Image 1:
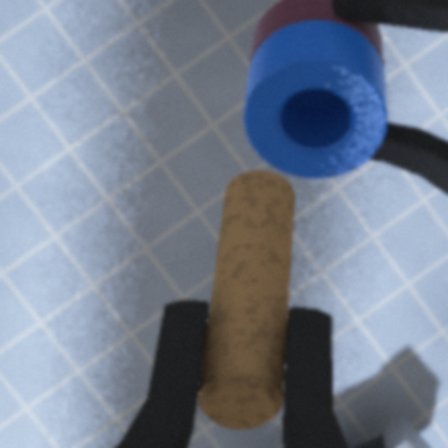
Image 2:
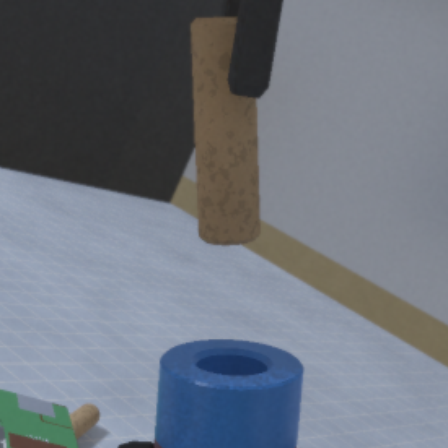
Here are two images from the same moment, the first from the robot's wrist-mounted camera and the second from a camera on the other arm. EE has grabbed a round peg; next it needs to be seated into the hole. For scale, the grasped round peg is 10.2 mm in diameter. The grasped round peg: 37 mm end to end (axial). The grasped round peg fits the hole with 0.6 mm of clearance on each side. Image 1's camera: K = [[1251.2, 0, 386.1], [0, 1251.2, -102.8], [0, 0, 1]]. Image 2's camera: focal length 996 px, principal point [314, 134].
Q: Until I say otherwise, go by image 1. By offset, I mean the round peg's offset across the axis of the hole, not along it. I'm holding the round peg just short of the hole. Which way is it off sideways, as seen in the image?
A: Left.
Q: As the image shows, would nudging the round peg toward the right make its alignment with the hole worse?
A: No
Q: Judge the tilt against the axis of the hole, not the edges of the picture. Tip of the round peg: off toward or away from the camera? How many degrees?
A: Toward, 6°
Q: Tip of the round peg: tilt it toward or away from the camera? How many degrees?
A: Away, 6°
